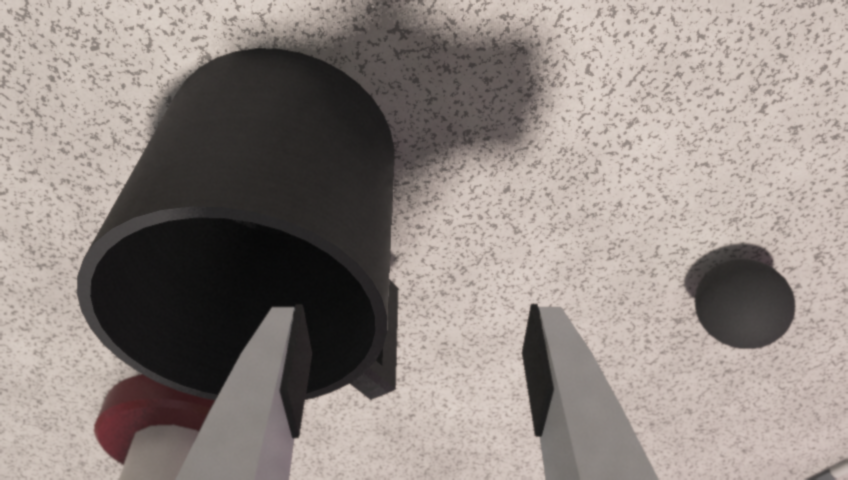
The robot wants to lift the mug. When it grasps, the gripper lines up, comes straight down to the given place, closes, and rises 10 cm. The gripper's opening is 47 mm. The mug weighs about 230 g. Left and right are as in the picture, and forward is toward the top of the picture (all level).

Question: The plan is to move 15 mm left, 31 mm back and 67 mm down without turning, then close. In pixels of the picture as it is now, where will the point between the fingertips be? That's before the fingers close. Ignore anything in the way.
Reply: (372, 229)

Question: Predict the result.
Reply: It's held firmly, and lifts cleanly.

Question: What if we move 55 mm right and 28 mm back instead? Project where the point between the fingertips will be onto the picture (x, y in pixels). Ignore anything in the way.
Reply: (638, 399)

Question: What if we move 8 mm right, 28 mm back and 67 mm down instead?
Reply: (441, 221)

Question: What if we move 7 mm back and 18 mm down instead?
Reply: (417, 290)

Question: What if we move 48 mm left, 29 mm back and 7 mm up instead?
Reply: (216, 431)

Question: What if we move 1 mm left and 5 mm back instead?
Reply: (413, 343)

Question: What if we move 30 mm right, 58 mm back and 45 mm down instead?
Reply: (506, 333)

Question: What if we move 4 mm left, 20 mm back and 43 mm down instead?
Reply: (401, 256)

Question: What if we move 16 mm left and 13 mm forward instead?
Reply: (335, 287)
